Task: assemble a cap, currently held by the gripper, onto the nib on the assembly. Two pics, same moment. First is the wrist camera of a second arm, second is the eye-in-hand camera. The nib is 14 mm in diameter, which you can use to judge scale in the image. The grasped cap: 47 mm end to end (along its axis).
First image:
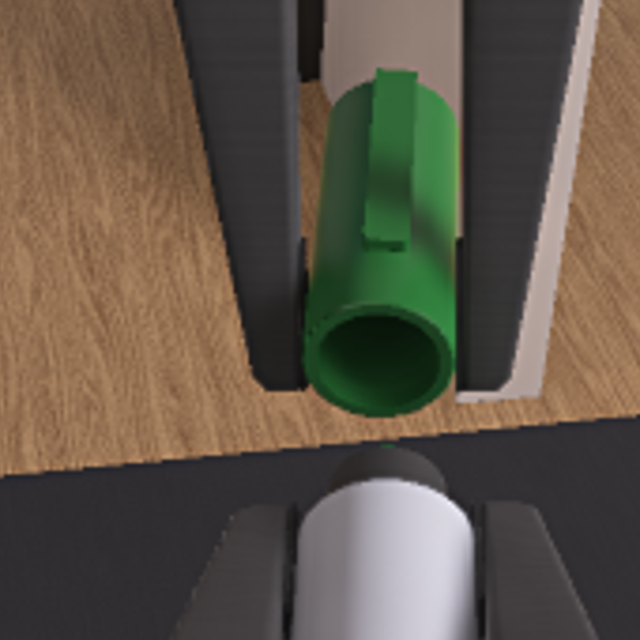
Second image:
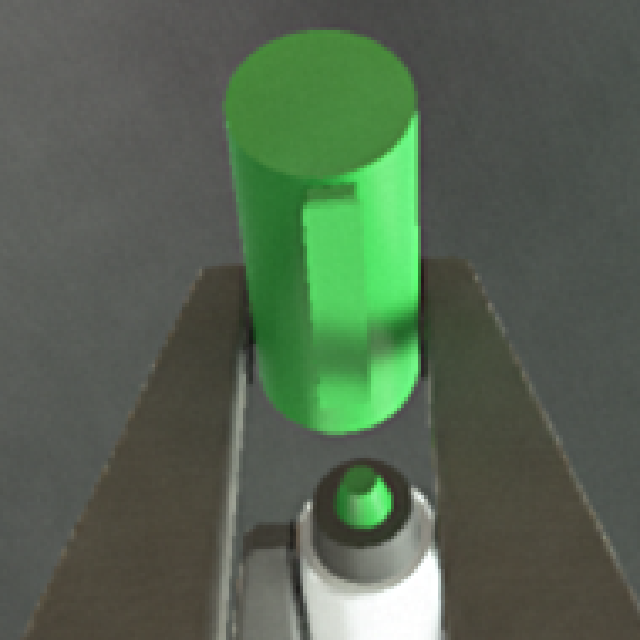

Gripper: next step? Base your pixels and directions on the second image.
Swing the cap's back end 3° away from the viewer, pivoting on its leading end. Shift the cap 1 mm to the right and 3 mm toward the viewer. Then slide it straight on.
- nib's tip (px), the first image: [387, 460]
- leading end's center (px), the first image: [378, 362]
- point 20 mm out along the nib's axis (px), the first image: [388, 348]
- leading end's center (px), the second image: [338, 363]
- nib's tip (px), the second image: [360, 481]
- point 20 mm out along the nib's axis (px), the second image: [350, 389]
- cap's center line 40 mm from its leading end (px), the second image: [323, 148]
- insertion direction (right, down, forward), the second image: [0.04, 0.68, 0.73]
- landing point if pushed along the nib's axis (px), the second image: [349, 461]
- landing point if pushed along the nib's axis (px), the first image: [376, 481]
